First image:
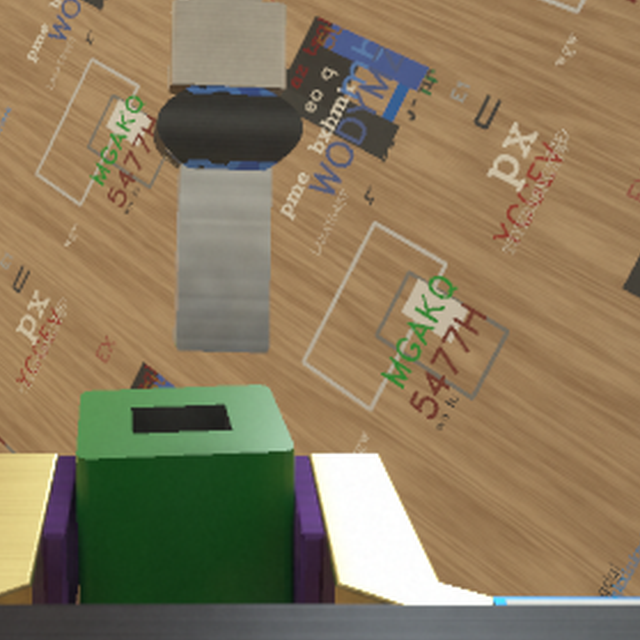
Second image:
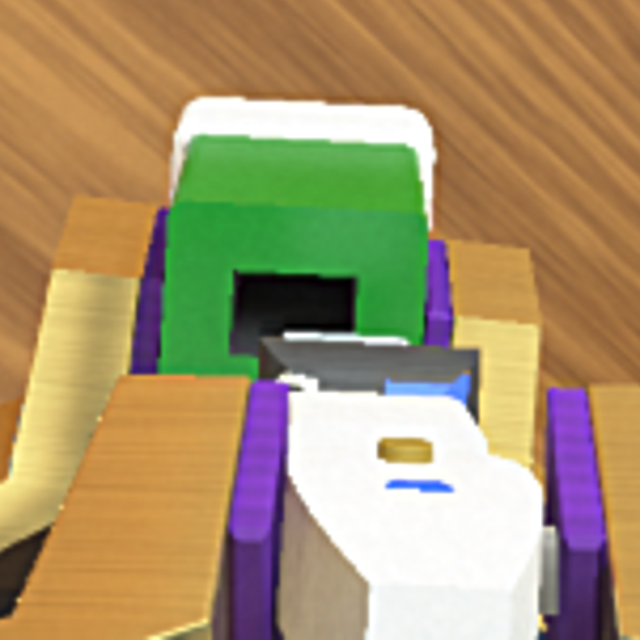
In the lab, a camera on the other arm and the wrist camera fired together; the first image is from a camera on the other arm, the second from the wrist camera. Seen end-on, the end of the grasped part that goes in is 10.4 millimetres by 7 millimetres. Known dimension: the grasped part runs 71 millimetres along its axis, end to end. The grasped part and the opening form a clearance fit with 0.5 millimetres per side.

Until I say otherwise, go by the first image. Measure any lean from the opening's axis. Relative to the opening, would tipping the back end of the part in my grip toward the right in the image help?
No

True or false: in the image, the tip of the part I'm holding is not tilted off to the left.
False

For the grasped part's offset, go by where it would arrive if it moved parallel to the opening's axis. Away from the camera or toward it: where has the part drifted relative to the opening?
Toward it

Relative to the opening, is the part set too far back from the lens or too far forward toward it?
Too far forward toward the lens, 1.3 mm.

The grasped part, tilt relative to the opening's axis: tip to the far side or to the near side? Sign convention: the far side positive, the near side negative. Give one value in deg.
-14

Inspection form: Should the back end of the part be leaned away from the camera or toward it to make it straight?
The back end should be leaned 14° toward the camera.

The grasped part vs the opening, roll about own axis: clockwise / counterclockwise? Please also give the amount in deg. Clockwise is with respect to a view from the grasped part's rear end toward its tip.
1° clockwise
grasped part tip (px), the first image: [219, 349]
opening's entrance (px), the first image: [180, 418]
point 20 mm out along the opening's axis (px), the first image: [178, 249]
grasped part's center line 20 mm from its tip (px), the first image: [223, 175]
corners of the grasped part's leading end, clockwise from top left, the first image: [175, 346], [259, 348], [266, 353], [178, 351]
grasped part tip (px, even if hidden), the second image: [341, 376]
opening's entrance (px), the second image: [293, 316]
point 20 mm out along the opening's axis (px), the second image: [287, 411]
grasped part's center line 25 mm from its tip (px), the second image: [365, 436]
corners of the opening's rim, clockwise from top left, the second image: [233, 270], [358, 276], [353, 361], [228, 355]
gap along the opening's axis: 8.6 mm
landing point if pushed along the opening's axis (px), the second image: [341, 336]
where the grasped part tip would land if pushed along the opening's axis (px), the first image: [220, 422]

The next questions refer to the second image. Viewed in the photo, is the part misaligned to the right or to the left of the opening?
Right

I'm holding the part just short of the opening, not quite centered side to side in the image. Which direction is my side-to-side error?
Rightward.
